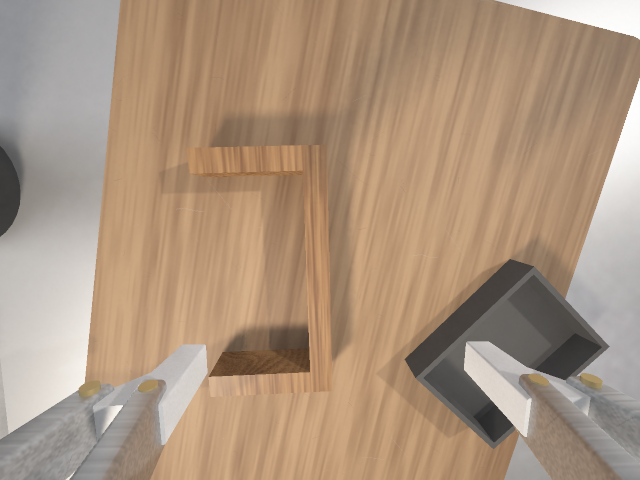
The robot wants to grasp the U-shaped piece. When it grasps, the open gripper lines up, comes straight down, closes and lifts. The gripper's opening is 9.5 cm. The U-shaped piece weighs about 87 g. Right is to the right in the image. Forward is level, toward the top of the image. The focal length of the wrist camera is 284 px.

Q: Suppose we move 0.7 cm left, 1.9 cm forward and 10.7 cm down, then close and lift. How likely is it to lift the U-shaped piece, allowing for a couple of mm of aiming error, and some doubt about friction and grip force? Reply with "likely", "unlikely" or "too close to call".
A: likely
